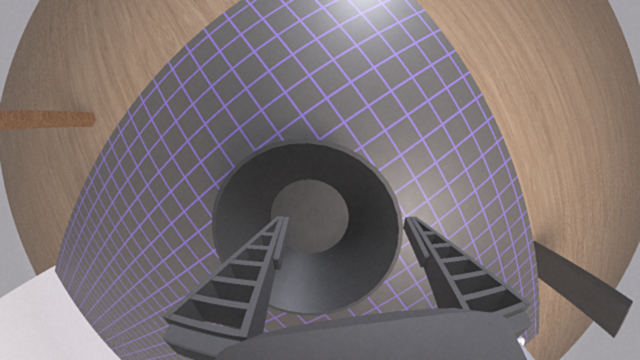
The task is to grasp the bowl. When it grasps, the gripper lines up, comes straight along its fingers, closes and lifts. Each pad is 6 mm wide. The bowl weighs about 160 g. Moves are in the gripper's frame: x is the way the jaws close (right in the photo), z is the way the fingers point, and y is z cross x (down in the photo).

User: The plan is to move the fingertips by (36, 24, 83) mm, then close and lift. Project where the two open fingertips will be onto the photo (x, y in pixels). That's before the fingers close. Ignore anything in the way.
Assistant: (350, 188) and (410, 188)

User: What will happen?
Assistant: It swings in the fingers, since they grip too far from its center of mass.

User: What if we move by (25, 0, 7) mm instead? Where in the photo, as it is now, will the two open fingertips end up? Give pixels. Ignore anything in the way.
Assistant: (347, 214) and (445, 212)

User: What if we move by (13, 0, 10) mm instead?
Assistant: (319, 210) and (421, 209)

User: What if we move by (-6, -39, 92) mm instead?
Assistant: (297, 107) and (365, 108)
